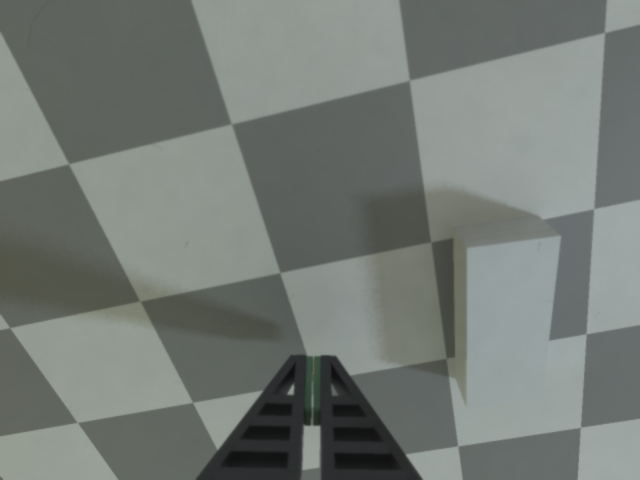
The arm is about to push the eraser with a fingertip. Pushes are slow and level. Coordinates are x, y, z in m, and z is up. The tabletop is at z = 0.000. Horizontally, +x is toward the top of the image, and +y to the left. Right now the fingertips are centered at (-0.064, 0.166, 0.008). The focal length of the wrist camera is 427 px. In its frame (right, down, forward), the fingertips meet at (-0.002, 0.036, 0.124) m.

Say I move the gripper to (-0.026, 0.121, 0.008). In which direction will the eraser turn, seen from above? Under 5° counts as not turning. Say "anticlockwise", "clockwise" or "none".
clockwise

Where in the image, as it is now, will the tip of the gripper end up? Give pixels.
(494, 247)

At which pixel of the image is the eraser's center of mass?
(500, 318)

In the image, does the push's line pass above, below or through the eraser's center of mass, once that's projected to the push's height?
Above it

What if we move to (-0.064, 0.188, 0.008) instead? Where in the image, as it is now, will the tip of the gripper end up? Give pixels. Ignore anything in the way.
(237, 363)
